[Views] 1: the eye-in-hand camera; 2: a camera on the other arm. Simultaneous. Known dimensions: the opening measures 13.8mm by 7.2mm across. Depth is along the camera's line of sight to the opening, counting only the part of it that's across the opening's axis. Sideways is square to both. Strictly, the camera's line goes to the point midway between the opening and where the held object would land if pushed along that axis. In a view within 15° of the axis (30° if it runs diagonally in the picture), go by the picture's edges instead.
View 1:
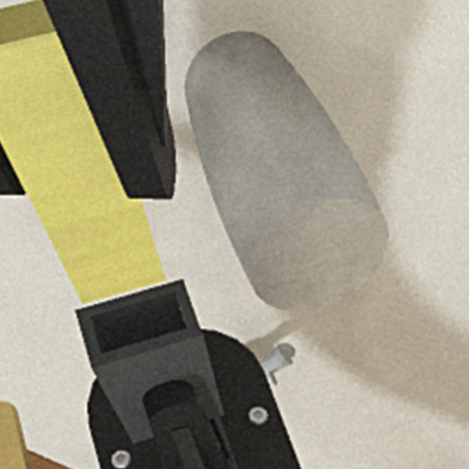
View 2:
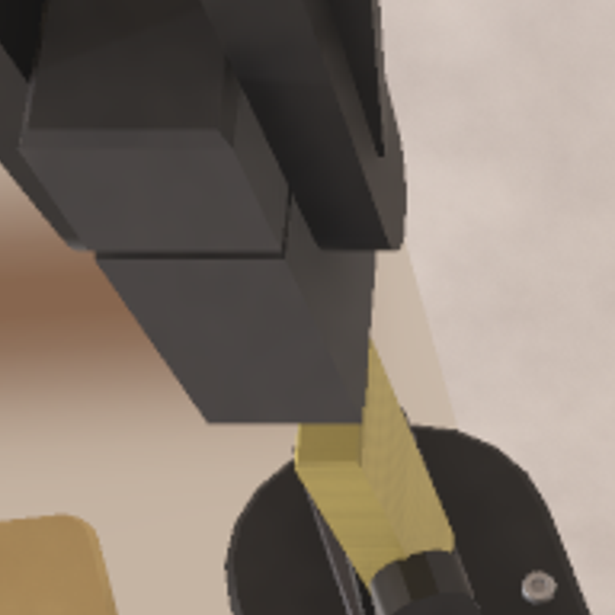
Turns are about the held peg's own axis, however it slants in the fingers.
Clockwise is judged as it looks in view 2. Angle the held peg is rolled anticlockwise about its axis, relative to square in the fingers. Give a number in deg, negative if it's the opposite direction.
-21

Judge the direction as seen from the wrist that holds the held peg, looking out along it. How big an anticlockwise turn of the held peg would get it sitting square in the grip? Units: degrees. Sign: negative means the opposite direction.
-21

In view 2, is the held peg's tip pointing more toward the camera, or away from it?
toward

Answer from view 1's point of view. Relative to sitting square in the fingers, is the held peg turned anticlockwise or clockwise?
anticlockwise
